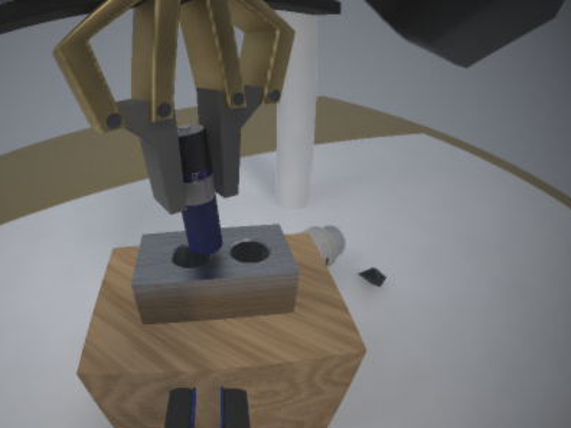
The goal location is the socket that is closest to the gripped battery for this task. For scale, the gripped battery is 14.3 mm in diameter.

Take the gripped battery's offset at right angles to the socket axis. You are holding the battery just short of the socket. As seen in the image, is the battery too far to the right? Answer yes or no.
Yes
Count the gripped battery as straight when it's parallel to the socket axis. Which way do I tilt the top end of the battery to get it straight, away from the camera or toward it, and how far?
Away from the camera, 2 degrees
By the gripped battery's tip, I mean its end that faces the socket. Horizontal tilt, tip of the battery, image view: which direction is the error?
Right
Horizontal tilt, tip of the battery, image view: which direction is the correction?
Left
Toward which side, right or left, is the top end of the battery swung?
left
